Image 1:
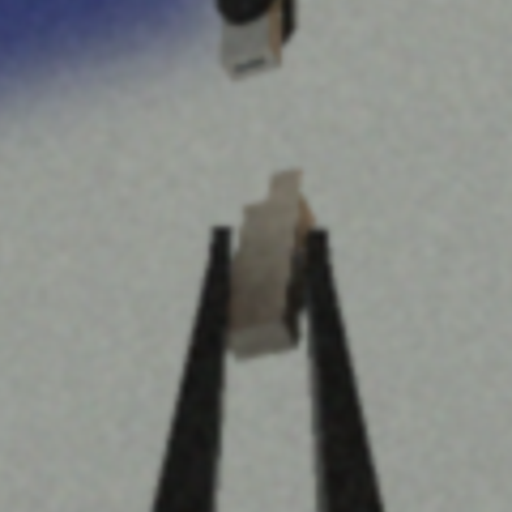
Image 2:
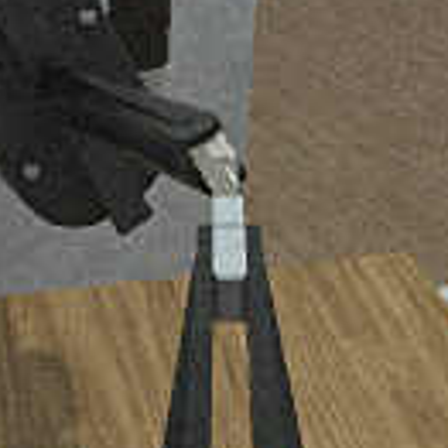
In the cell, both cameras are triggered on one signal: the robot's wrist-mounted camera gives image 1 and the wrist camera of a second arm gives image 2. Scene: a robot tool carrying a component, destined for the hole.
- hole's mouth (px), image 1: (250, 65)
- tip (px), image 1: (286, 172)
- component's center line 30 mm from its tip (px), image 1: (259, 338)
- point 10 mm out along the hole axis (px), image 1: (249, 115)
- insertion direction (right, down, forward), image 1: [0.00, -0.69, 0.72]
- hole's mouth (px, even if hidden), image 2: (228, 219)
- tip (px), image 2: (237, 193)
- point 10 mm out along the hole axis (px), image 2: (227, 193)
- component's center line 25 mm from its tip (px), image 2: (205, 144)
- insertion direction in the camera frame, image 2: [0.00, 0.28, -0.96]
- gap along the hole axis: 20 mm
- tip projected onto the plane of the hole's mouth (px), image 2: (239, 247)
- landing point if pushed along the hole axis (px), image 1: (286, 63)
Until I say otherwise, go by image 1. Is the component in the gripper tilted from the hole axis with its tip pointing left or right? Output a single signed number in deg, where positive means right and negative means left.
6
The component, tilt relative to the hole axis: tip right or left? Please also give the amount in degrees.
right, 6°
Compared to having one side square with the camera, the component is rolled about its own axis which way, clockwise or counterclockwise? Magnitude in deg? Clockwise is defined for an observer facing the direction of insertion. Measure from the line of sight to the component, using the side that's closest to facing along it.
Unclear from this view: probably between 1° counterclockwise and 51° counterclockwise. A closer look or another angle would help.
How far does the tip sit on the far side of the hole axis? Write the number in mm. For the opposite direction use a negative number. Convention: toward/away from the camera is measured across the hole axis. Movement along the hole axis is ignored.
-1
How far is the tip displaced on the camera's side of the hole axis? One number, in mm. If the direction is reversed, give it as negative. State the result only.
1
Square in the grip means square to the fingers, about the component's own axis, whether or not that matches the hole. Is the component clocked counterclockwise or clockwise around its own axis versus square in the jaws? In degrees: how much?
Can't tell exactly from this view: probably between 3° clockwise and 31° counterclockwise. I'd look again from closer, or from another side.
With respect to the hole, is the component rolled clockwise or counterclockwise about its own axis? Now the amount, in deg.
Hard to tell from this view: probably between 11° clockwise and 23° counterclockwise. A closer look or another angle would help.
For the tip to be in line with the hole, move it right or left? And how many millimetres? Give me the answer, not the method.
left, 5 mm
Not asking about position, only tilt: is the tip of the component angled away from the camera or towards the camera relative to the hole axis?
away
